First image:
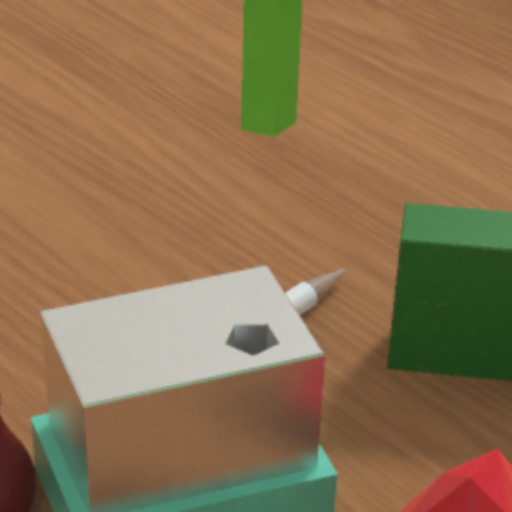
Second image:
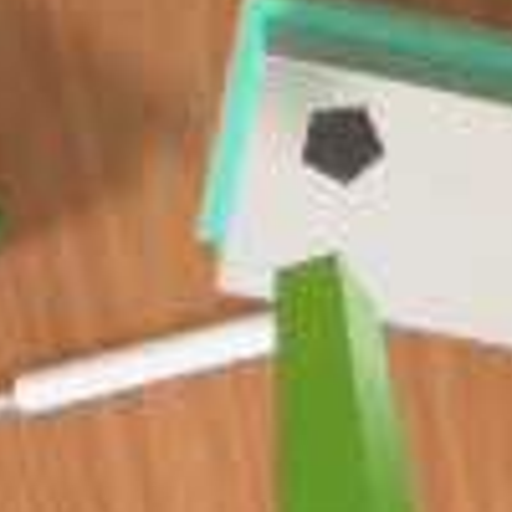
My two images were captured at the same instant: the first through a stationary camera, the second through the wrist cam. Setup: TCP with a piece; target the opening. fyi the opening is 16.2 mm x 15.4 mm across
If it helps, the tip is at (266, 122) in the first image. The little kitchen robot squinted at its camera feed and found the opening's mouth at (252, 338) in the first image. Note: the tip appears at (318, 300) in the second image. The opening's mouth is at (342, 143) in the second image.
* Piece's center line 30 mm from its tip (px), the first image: (270, 19)
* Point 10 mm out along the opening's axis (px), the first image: (252, 310)
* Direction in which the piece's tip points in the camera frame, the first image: [0.01, 0.71, 0.70]
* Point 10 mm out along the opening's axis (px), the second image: (344, 157)
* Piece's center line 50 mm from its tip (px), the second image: (332, 458)
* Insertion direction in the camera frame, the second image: [0.00, -0.43, 0.90]
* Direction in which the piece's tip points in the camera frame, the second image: [0.00, -0.43, 0.90]
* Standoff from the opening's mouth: 66.3 mm
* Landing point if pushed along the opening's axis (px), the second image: (307, 176)
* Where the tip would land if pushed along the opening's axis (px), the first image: (259, 320)
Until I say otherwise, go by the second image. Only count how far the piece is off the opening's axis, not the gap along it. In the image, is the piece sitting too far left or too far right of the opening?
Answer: Left
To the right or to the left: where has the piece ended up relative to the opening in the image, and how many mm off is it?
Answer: To the left, 7.4 mm
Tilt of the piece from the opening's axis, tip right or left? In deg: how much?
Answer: 0°
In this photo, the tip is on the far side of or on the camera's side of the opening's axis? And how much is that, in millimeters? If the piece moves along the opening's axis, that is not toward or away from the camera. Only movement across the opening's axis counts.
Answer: Far side, 5.4 mm
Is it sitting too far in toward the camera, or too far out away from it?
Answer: Too far out away from it
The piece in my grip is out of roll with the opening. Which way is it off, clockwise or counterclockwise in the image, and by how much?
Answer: Counterclockwise, by 11°.
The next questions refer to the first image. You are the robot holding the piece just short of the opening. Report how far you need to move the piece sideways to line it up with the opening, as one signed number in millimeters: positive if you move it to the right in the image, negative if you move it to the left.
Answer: -1.9 mm
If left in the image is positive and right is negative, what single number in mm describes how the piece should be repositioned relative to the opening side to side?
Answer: +1.9 mm
